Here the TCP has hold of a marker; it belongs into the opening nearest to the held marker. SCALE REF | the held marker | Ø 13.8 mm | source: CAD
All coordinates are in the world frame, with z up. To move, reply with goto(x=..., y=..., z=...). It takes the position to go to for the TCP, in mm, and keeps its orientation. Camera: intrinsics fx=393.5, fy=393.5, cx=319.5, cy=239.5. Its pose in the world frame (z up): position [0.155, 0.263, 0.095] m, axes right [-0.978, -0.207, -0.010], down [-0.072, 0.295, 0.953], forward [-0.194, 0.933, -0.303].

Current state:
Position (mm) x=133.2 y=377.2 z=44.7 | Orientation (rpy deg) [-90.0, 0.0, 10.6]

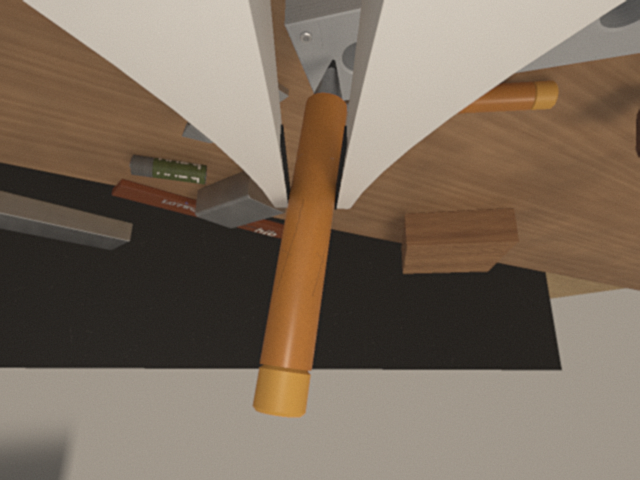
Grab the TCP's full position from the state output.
x=133.2 y=377.2 z=44.7

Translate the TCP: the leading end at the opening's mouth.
goto(x=122.7, y=376.3, z=42.7)

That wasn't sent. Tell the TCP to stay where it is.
goto(x=133.2, y=377.2, z=44.7)

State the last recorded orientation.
[-90.0, 0.0, 10.6]
